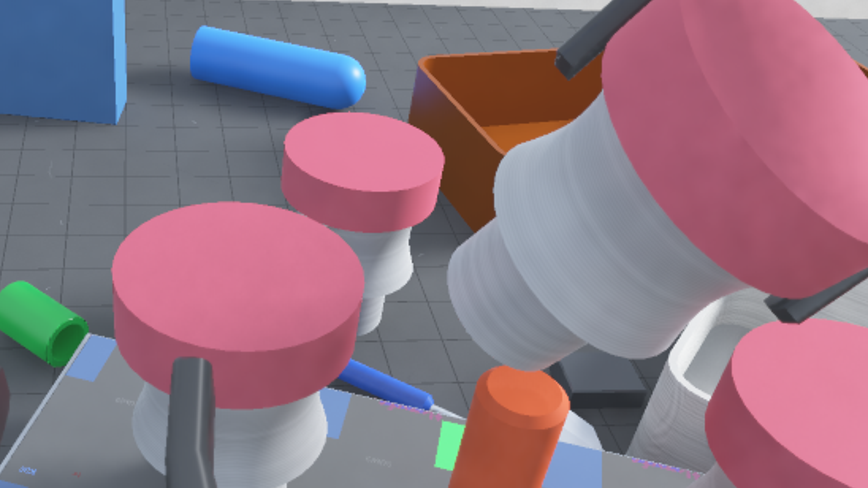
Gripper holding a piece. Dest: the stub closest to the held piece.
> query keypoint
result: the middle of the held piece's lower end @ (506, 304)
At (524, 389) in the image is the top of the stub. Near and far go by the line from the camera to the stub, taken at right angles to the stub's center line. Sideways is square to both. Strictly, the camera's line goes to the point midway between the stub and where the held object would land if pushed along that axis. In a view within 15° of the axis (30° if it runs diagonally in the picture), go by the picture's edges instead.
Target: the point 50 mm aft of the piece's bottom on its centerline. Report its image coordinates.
(703, 168)
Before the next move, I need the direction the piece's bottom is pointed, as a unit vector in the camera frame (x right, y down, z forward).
[-0.49, 0.44, 0.75]
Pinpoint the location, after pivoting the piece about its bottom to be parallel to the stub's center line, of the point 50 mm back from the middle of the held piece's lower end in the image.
(570, 77)
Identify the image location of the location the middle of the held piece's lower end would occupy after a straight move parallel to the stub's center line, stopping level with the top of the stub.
(488, 368)
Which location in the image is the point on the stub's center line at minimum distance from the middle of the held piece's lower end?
(545, 325)
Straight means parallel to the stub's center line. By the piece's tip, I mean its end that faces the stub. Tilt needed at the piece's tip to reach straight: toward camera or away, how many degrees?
Toward, 9°
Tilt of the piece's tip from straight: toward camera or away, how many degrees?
Away, 9°
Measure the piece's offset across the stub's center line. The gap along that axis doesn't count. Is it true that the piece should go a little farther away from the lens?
No
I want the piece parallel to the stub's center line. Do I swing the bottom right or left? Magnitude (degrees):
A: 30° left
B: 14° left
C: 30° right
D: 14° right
C
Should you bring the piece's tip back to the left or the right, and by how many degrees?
The right, 30°
